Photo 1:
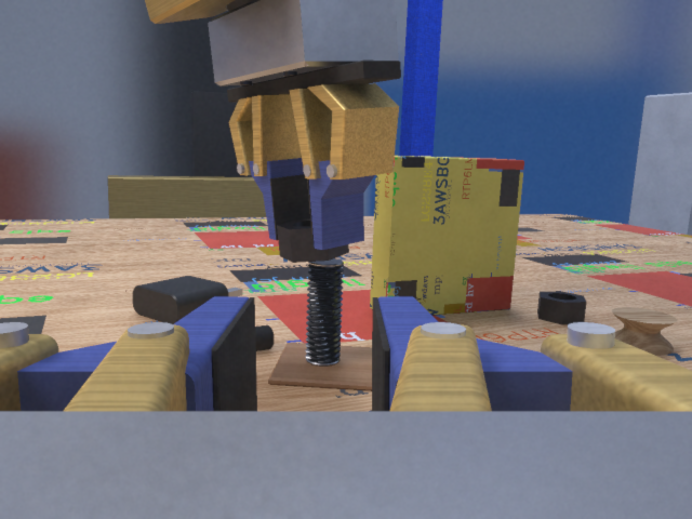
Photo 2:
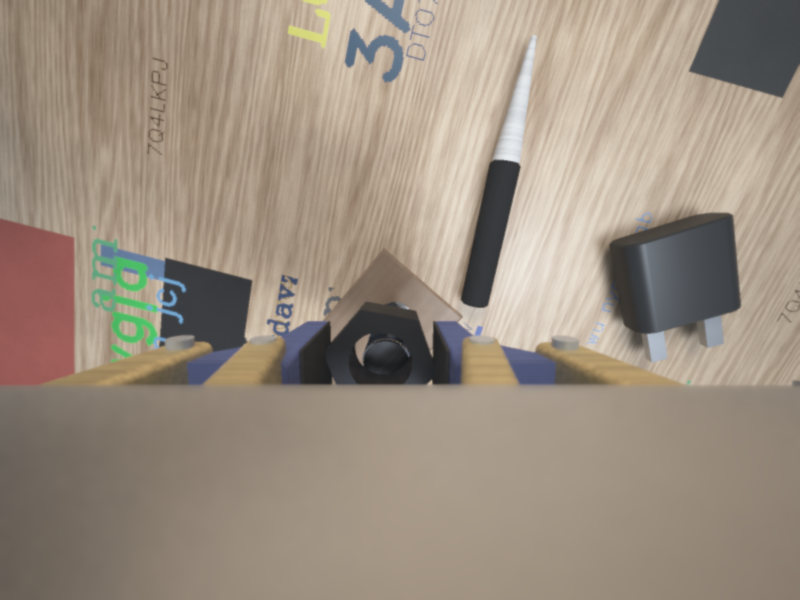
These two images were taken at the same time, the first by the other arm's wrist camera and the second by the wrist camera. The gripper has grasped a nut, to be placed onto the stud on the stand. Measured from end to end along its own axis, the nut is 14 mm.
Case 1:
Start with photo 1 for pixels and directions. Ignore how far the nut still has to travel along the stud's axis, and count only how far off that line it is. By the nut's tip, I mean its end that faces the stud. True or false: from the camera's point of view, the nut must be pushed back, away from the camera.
True
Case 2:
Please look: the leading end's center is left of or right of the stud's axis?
left
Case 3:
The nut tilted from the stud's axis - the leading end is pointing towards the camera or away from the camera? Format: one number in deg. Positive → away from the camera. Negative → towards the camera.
1.5
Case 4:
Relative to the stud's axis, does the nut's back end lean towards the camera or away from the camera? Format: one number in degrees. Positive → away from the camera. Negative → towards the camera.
-1.5
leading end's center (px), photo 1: (314, 254)
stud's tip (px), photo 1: (326, 260)
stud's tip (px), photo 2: (386, 363)
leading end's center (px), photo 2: (383, 347)
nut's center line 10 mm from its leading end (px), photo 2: (381, 358)
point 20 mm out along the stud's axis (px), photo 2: (379, 398)
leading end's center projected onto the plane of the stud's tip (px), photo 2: (384, 343)
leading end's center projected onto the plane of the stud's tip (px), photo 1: (314, 262)
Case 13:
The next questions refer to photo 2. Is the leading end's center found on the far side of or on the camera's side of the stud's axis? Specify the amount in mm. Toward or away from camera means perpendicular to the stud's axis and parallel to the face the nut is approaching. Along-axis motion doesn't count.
6.3 mm to the camera's side
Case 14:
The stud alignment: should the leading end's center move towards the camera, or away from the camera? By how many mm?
6.3 mm away
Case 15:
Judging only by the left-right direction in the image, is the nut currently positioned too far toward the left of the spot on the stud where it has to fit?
Yes
